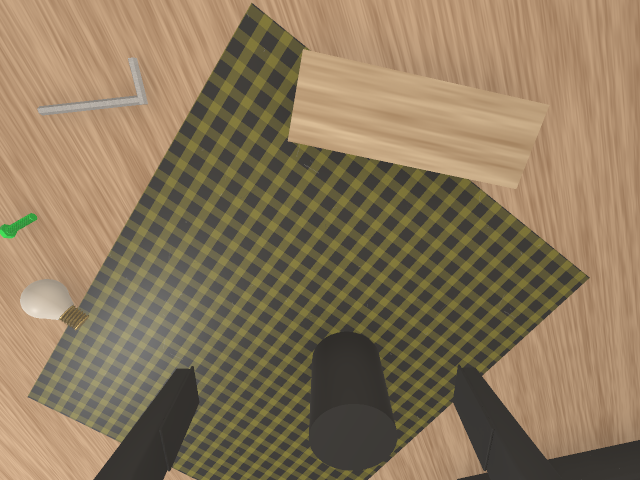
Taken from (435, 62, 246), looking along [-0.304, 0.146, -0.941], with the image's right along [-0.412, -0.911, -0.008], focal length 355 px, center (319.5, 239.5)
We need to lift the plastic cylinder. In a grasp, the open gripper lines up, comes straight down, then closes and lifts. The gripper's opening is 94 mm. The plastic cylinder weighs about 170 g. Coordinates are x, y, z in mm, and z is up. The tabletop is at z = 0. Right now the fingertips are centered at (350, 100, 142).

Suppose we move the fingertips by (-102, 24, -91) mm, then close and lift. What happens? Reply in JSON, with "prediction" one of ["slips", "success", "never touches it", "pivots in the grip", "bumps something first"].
{"prediction": "success"}

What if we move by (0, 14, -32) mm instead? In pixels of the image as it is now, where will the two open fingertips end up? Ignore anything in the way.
(193, 343) and (399, 342)

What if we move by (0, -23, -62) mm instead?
(275, 283) and (456, 282)

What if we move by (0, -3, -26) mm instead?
(224, 337) and (441, 336)
